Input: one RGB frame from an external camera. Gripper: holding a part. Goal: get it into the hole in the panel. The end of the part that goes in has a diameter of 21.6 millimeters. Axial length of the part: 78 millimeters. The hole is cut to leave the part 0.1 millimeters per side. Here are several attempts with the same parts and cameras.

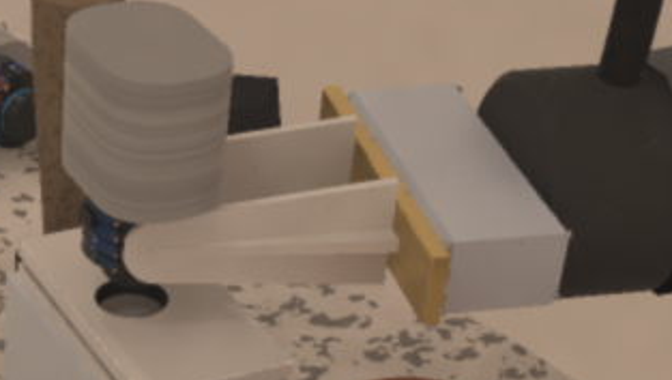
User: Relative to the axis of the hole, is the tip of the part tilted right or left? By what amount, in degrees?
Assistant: 0.1° left
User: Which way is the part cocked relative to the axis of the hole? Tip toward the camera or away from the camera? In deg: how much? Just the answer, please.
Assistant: 0.2° toward
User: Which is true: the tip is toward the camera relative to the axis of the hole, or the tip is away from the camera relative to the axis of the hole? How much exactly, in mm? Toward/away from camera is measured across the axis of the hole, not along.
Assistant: 2.3 mm toward
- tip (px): (134, 269)
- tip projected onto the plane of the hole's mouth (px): (133, 301)

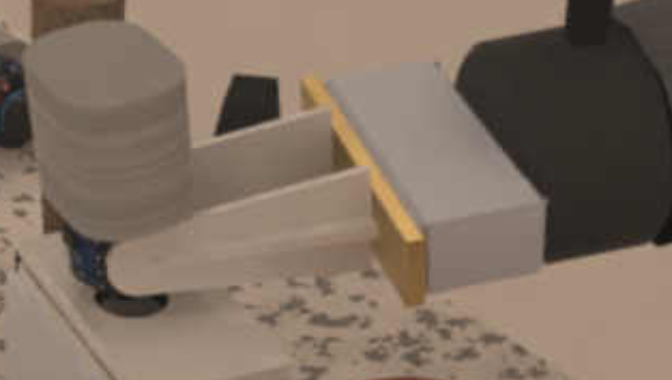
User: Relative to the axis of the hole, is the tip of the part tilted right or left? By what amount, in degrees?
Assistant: 7.7° right
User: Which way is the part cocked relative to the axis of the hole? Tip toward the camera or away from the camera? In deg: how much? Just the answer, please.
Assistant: 1.2° away
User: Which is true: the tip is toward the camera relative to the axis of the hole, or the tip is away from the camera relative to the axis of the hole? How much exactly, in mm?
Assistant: 4.1 mm away
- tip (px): (126, 282)
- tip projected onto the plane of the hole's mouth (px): (125, 290)

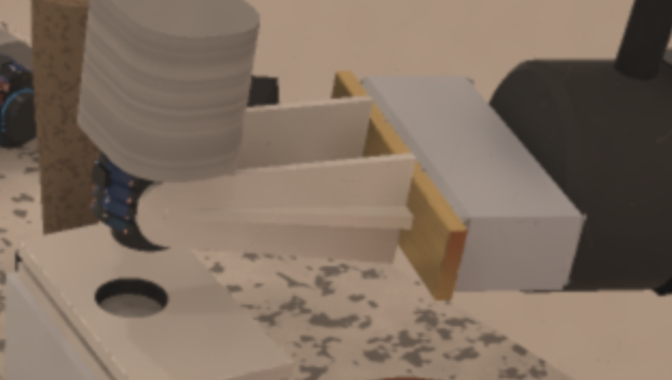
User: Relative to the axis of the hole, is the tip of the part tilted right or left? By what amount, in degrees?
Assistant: 3.5° left
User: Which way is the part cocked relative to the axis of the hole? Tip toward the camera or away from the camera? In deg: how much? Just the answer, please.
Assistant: 2.7° toward
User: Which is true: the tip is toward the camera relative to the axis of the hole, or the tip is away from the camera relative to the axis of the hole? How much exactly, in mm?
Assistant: 1.5 mm toward
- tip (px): (144, 235)
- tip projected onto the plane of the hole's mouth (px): (140, 300)

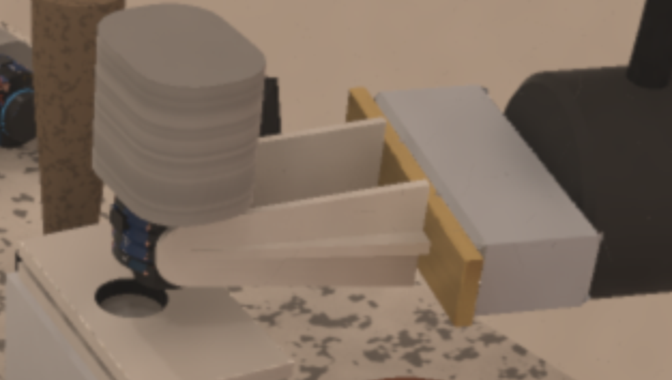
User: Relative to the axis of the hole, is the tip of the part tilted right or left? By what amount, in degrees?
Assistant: 0.0°
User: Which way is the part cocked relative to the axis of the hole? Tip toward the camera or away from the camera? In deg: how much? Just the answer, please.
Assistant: 0.4° toward
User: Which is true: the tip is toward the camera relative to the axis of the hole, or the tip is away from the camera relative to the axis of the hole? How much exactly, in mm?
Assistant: 2.1 mm toward
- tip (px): (165, 272)
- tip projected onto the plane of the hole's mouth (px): (163, 302)

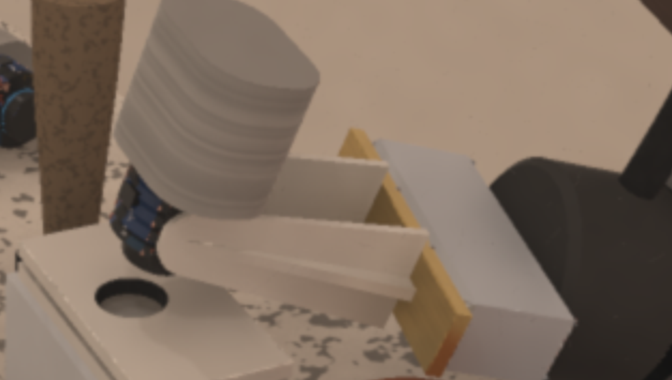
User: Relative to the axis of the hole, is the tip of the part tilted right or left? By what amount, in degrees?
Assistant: 15.9° left
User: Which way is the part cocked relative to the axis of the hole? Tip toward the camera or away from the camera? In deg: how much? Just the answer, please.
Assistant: 1.6° toward
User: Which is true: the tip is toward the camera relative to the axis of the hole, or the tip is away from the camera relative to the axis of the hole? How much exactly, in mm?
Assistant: 1.5 mm away
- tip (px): (152, 257)
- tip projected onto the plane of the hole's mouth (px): (150, 296)

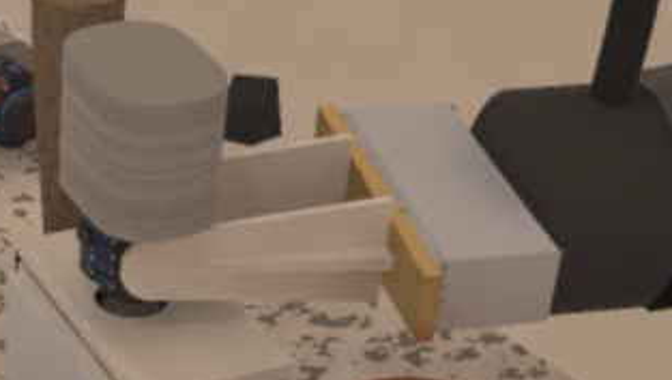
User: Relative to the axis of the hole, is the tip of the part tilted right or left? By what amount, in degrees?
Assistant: 0.0°
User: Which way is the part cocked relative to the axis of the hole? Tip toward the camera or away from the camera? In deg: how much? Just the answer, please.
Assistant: 0.0°
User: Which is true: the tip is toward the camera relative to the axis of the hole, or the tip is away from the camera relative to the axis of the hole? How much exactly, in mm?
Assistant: 0.0 mm
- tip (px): (132, 286)
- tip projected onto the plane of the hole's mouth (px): (131, 297)

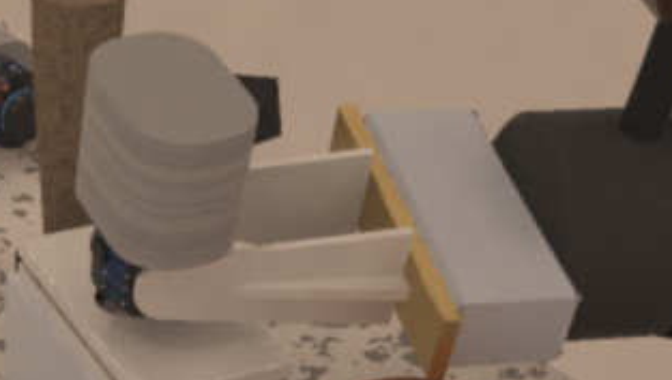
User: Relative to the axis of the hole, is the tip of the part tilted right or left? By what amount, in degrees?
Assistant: 3.7° left
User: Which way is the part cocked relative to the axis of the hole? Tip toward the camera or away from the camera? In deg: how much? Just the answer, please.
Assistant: 6.9° away
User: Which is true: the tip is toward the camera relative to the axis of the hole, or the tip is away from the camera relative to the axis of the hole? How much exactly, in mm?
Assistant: 9.4 mm toward
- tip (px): (142, 295)
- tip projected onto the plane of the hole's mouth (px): (141, 314)

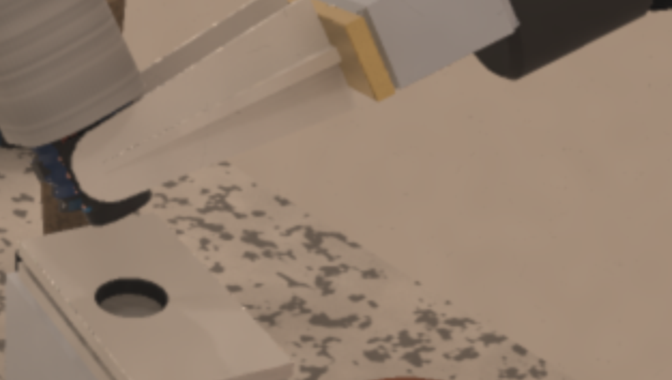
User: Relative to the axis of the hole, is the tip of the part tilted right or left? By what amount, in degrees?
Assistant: 28.2° right
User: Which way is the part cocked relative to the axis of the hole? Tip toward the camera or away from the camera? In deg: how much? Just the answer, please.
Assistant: 15.7° toward
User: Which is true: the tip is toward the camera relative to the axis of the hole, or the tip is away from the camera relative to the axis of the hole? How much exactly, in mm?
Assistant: 5.3 mm toward
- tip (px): (121, 210)
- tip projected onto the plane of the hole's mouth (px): (116, 305)
